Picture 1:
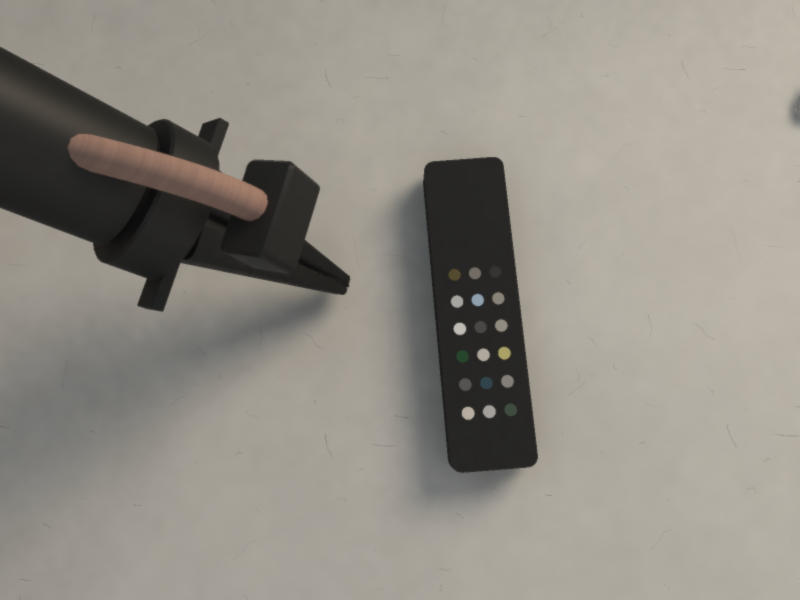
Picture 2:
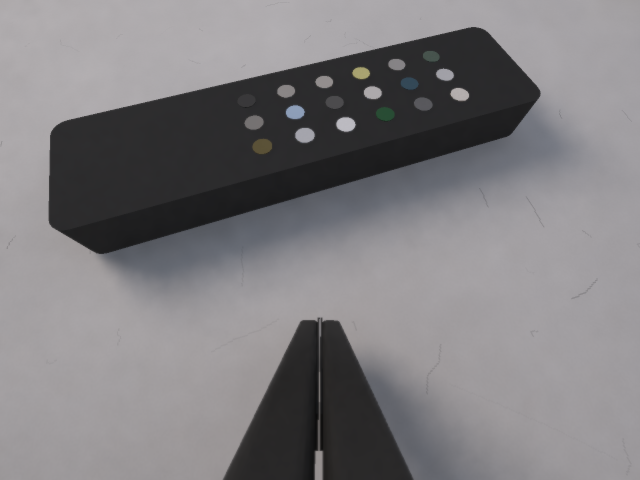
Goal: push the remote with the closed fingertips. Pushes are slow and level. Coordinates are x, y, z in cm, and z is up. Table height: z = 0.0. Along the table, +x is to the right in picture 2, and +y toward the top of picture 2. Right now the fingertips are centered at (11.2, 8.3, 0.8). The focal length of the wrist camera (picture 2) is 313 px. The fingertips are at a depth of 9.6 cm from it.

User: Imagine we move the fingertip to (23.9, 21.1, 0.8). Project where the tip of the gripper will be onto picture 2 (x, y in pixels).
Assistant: (585, 56)

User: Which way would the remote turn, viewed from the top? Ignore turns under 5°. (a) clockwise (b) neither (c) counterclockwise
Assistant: b

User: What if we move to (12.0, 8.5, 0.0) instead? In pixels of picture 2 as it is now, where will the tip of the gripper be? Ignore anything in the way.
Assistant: (343, 329)
